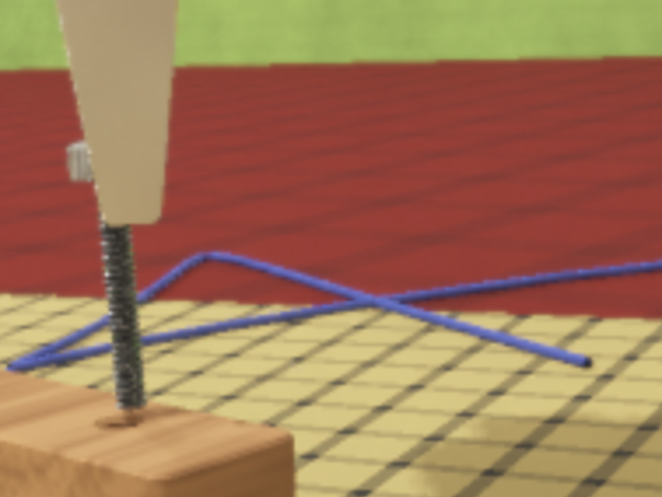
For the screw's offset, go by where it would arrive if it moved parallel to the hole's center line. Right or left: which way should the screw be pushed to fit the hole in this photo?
It should be pushed to the left.

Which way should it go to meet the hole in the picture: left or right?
Left

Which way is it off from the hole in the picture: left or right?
Right
